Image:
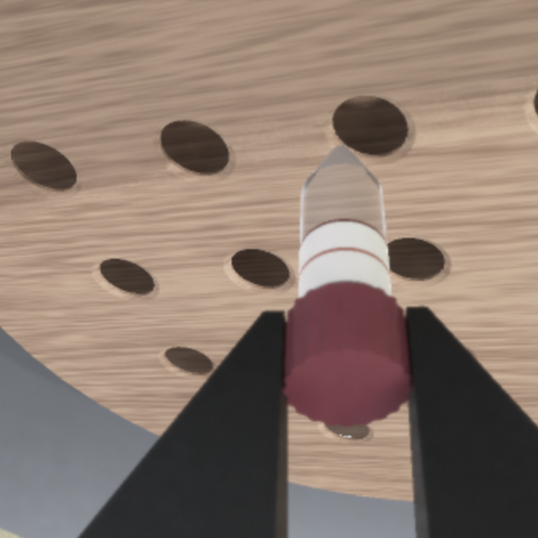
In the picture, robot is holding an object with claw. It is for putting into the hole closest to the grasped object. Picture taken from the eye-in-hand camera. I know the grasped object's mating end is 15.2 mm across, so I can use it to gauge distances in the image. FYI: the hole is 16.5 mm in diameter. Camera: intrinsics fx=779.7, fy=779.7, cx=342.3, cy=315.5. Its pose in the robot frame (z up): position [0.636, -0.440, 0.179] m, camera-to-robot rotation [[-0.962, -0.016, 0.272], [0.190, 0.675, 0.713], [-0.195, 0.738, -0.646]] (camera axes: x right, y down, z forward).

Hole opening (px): [369, 130]
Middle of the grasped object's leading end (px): [340, 152]
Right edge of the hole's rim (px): [406, 140]
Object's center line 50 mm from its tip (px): [346, 347]
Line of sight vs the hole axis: 40 deg
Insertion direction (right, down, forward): [0.17, -0.79, 0.59]
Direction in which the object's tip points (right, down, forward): [-0.02, -0.74, 0.67]

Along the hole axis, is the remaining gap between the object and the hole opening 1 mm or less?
No
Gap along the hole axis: 13 mm
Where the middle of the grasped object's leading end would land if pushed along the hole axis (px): [351, 110]

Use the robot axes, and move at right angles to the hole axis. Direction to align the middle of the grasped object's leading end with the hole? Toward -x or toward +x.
-x

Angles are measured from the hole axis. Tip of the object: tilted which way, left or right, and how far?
10° to the left

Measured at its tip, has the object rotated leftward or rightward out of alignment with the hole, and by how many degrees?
Leftward, 10°

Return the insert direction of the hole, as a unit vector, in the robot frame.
[0.01, -0.08, -1.00]

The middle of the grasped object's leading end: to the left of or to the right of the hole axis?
Left

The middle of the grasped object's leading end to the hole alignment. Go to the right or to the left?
Right

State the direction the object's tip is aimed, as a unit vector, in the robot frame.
[0.21, -0.03, -0.98]

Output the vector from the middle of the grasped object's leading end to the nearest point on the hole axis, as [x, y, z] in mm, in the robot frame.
[-2.7, 5.4, -0.4]

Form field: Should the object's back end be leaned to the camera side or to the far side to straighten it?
The back end should be leaned 7° to the far side.

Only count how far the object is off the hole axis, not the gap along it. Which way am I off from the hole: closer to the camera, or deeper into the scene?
Closer to the camera.

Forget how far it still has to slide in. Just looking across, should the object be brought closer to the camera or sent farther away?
farther away
